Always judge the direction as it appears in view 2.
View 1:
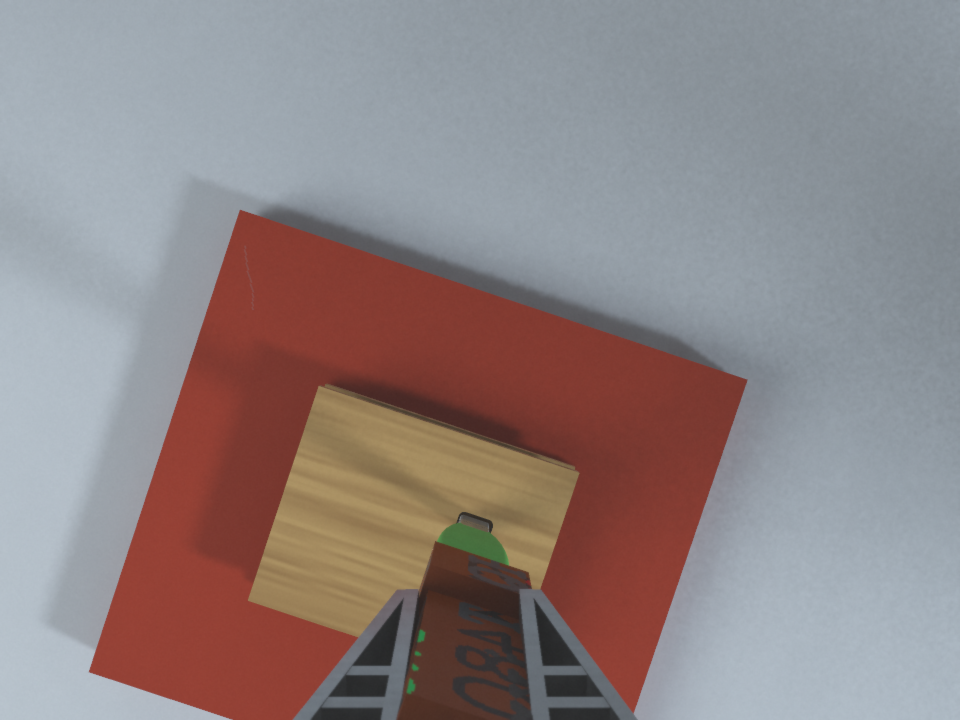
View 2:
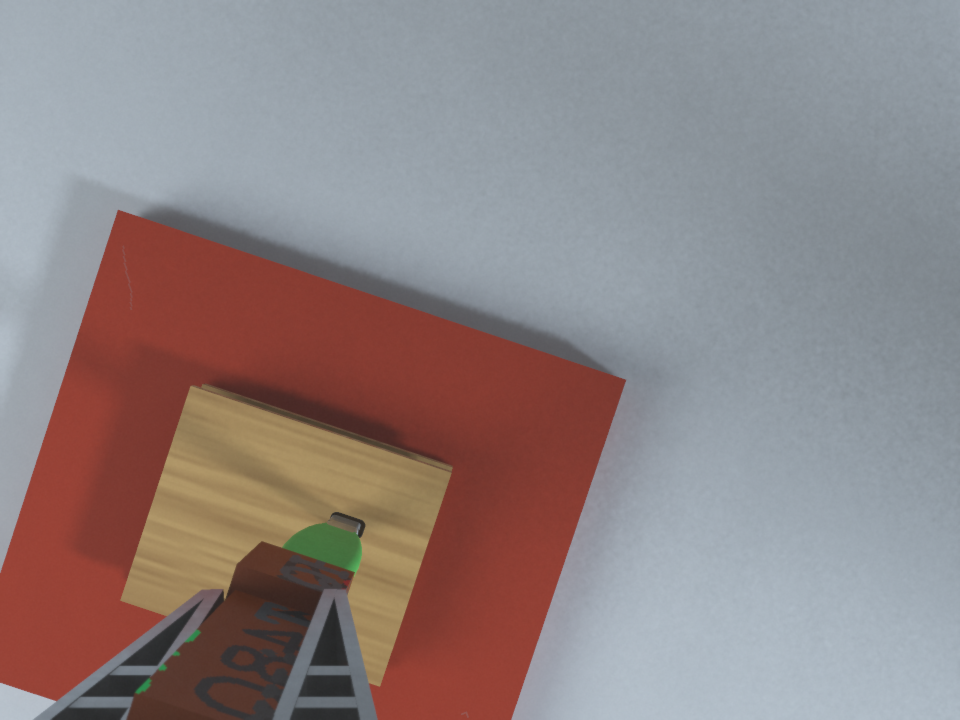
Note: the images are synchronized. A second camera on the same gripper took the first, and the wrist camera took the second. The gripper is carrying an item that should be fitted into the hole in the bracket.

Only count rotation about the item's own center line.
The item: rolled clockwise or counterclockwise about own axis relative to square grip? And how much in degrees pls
18° clockwise

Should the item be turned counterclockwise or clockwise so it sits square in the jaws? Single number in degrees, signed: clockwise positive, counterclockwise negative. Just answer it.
-18
